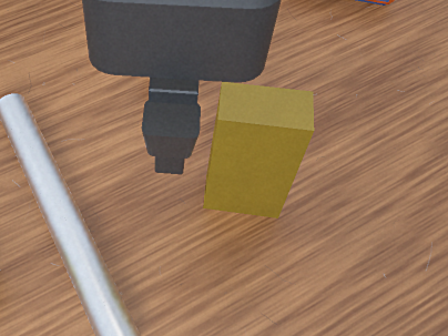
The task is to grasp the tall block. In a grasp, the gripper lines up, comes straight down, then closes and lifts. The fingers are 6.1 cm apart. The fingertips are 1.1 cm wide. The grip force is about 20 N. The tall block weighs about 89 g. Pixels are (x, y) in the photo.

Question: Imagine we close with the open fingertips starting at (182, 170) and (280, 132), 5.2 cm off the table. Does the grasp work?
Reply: No.
